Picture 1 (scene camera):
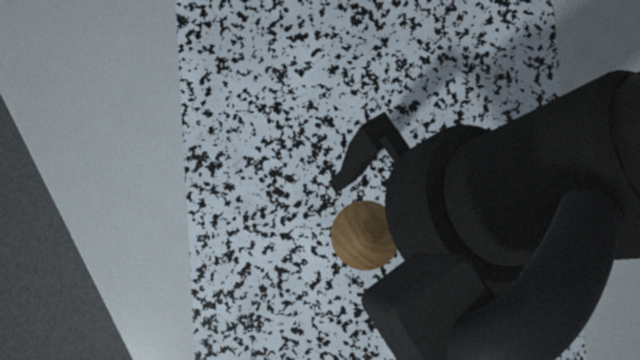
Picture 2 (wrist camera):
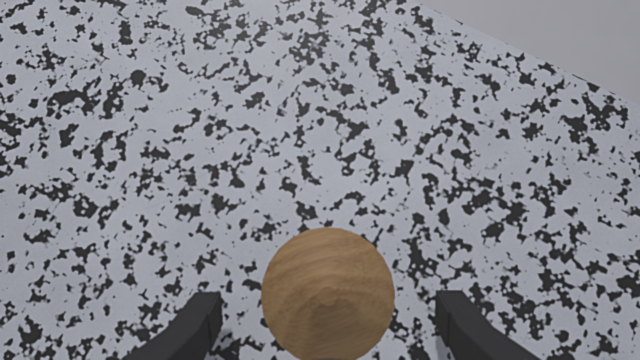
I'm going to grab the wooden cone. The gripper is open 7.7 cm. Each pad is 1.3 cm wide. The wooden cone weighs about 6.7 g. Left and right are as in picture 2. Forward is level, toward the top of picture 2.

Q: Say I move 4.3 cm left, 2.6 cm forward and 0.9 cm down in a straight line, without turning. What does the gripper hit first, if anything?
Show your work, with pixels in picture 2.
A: Path of the gripper's tip: (328, 307) to (220, 238)
Height above the table: 1.0 cm to 0.0 cm
After 2.2 cm, a finger hits the wooden cone at (380, 289).
Answer: The wooden cone
